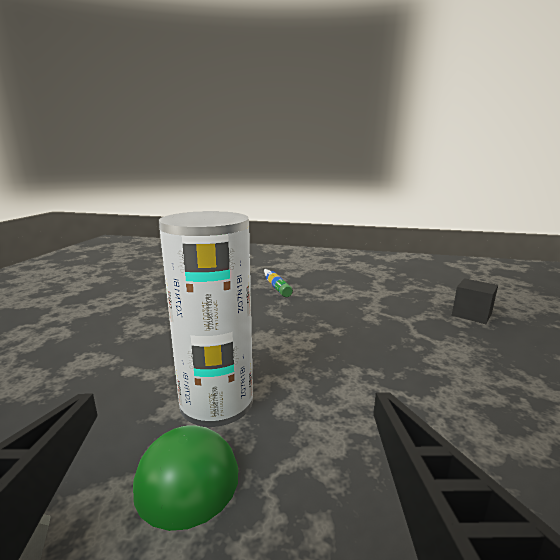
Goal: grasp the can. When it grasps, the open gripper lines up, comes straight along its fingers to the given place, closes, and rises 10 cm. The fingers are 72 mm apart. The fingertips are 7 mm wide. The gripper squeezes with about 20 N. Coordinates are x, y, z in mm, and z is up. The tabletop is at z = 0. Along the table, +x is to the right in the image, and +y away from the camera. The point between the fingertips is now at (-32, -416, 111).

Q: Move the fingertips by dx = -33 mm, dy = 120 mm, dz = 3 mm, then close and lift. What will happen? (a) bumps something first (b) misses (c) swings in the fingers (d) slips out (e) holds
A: d

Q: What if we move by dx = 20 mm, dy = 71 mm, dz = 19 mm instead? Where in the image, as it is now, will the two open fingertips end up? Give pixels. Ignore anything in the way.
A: (216, 257) and (385, 257)

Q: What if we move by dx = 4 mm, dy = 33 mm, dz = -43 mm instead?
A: (166, 439) and (353, 438)

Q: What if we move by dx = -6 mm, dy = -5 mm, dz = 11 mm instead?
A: (49, 380) and (358, 379)

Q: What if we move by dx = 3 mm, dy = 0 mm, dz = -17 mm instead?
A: (116, 457) and (378, 455)

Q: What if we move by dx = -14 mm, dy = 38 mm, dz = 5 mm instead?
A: (105, 321) and (310, 321)

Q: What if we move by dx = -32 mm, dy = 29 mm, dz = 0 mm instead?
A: (40, 346) and (257, 346)

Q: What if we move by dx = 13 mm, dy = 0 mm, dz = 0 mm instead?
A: (144, 405) and (422, 403)
